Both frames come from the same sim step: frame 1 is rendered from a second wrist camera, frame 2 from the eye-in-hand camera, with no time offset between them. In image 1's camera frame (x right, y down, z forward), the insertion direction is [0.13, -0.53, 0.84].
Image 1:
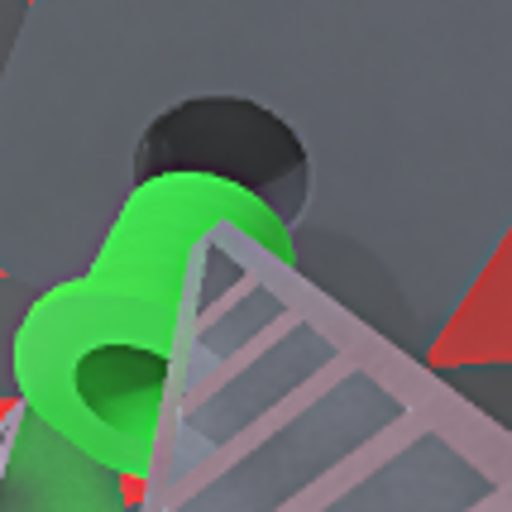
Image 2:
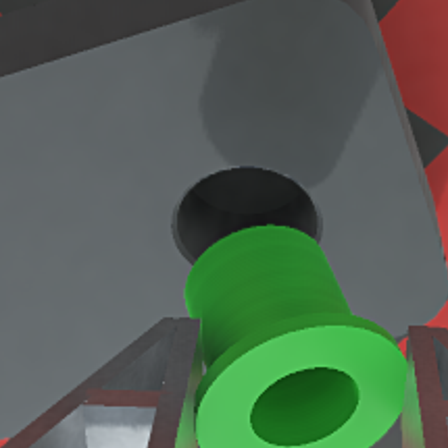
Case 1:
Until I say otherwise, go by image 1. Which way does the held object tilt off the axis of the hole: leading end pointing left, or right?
right

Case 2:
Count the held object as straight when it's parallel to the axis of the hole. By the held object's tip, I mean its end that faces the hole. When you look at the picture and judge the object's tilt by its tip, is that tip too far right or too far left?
The tip is too far right.

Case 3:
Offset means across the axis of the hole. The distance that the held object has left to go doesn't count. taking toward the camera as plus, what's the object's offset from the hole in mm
-1.3 mm

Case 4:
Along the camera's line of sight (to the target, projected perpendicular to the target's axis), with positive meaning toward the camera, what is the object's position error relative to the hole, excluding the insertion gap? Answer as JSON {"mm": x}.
{"mm": -1.3}

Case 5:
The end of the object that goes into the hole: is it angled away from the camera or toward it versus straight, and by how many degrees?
Toward the camera, 12°
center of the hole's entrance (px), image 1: (223,178)
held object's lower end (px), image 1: (206,244)
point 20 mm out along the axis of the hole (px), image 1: (199,280)
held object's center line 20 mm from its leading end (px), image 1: (141,389)
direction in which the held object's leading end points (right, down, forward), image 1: [0.29, -0.65, 0.70]
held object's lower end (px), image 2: (257,283)
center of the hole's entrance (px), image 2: (247,227)
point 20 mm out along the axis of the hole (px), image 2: (247,336)
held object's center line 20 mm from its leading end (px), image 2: (303,404)
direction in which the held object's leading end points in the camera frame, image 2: [-0.30, -0.65, 0.70]
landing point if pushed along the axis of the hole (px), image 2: (256,224)
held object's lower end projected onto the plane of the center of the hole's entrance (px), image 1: (219,188)

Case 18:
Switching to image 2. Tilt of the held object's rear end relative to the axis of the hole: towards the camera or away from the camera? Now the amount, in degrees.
0 degrees

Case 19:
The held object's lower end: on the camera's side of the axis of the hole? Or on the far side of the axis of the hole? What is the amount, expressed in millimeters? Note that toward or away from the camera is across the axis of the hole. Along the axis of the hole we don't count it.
camera's side, 0.6 mm

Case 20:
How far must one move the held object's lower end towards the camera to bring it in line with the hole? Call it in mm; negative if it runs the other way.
-0.6
